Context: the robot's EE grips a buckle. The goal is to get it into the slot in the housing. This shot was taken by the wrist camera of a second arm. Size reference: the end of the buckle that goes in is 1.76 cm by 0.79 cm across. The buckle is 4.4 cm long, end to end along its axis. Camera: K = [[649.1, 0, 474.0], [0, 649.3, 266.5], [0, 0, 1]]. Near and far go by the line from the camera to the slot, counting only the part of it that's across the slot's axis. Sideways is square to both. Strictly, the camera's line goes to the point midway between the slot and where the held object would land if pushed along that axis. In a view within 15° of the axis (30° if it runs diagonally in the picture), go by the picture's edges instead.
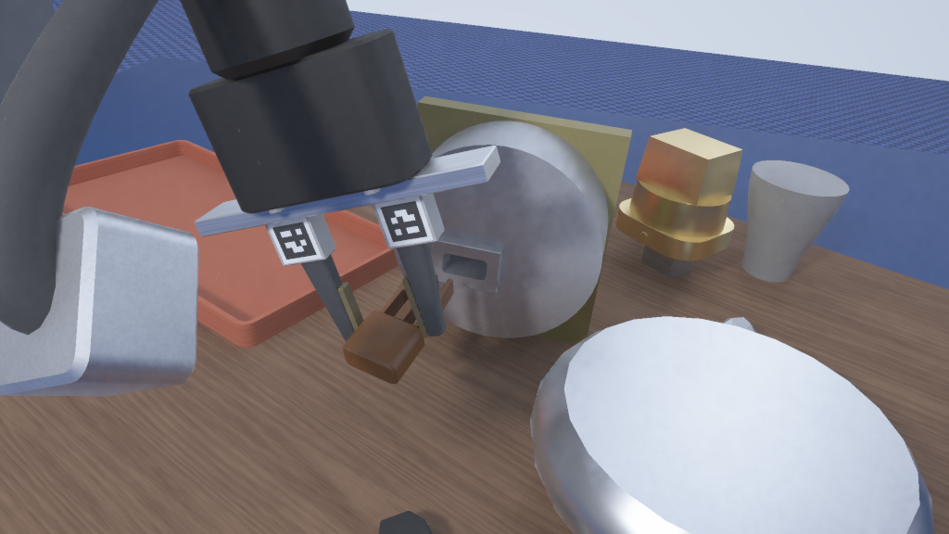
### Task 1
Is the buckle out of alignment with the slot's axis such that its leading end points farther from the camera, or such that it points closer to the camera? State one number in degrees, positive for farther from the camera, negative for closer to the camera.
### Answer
-20
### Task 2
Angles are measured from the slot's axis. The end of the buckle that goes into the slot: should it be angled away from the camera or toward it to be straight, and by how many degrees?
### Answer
Away from the camera, 20°
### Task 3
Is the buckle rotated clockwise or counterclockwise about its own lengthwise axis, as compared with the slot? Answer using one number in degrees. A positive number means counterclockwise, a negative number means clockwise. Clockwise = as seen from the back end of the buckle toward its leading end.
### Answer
1
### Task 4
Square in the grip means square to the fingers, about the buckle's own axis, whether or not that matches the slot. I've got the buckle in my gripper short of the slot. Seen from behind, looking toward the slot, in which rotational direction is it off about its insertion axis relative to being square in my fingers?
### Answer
Clockwise
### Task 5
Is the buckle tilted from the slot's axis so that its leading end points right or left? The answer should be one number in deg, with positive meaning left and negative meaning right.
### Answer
-6
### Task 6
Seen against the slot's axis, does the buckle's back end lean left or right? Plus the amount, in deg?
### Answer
6 deg left
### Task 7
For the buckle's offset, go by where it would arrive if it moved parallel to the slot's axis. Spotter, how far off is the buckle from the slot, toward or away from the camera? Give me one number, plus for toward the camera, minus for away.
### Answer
+6.0 mm
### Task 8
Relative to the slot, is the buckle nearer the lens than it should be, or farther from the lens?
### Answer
Nearer
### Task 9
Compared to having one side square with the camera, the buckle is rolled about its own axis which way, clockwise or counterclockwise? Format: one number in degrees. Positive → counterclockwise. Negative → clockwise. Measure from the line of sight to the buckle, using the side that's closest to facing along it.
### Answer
29
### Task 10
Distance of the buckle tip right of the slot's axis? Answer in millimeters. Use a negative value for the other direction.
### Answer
-7.5
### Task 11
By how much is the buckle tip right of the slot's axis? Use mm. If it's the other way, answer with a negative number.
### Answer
-7.5
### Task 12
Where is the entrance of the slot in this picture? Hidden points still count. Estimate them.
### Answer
[464, 266]
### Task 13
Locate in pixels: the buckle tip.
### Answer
[435, 280]
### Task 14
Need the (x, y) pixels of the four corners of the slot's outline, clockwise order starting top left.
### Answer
[443, 252], [487, 261], [485, 281], [441, 271]
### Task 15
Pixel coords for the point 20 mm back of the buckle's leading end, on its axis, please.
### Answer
[406, 316]
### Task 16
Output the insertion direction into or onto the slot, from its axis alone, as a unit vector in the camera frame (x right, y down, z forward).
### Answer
[0.24, -0.48, 0.84]
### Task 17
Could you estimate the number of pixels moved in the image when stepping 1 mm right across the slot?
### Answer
2.4
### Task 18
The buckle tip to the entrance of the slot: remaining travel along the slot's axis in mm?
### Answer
27.4 mm
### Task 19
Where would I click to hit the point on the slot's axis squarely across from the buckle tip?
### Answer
[445, 301]
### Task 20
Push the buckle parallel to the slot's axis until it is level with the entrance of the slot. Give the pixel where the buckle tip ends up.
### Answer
[454, 247]
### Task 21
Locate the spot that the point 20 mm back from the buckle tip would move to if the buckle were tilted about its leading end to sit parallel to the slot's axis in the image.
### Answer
[418, 308]
